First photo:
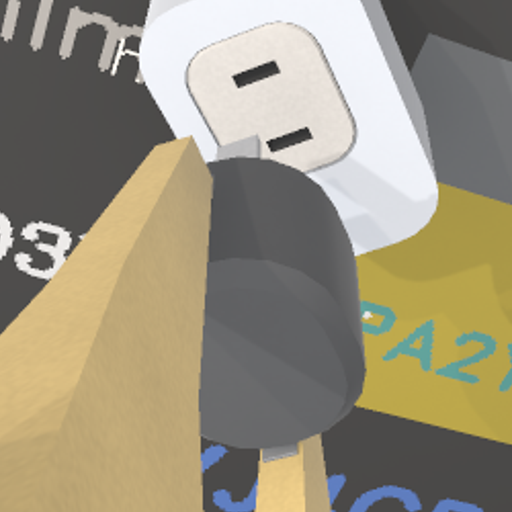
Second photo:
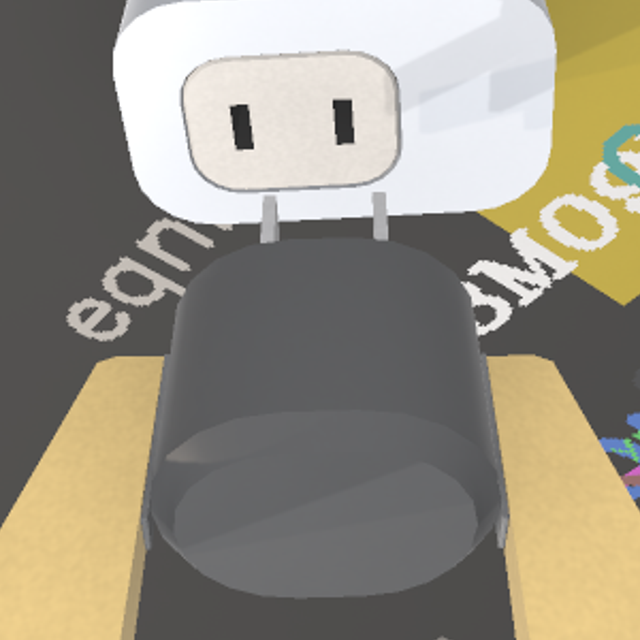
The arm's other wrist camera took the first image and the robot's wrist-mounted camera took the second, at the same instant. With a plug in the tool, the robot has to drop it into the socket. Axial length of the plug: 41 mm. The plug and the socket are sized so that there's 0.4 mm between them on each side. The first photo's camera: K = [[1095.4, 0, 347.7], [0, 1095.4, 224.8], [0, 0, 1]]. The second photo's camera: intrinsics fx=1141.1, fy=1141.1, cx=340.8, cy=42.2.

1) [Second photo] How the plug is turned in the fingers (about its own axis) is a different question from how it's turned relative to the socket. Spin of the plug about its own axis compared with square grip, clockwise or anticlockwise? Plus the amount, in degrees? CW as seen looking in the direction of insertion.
2° anticlockwise
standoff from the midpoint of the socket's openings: 11.5 mm
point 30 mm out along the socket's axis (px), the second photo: [285, 307]
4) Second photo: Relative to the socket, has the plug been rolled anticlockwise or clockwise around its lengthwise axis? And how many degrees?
2° clockwise
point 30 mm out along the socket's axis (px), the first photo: [269, 224]
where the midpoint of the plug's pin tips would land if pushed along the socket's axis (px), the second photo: [325, 149]
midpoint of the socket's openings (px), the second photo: [292, 124]
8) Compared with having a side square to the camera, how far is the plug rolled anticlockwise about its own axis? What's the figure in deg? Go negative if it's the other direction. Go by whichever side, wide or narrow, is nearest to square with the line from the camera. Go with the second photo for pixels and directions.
2
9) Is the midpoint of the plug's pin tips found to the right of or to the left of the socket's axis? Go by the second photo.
right
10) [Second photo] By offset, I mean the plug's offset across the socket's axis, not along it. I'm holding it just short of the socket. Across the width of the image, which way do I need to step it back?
To the left.
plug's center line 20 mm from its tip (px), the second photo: [325, 342]
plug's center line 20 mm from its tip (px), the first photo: [253, 261]
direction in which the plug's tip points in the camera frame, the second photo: [-0.01, -0.55, 0.83]
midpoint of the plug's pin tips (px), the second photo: [325, 211]
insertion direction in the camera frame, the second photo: [-0.01, -0.56, 0.83]
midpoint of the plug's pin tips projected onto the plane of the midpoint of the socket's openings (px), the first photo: [258, 135]
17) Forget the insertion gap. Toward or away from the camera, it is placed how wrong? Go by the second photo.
Too far away from the camera
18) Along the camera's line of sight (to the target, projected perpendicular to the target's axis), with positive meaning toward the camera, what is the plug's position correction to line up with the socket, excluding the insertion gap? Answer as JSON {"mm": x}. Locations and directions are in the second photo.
{"mm": 3.8}
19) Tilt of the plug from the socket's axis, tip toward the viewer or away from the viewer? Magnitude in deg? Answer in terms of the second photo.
1° away
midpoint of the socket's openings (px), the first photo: [273, 107]
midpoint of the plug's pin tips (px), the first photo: [256, 177]
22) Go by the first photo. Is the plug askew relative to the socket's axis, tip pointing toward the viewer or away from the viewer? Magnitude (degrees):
0°
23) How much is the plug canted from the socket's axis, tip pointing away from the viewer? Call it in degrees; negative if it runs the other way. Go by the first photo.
0
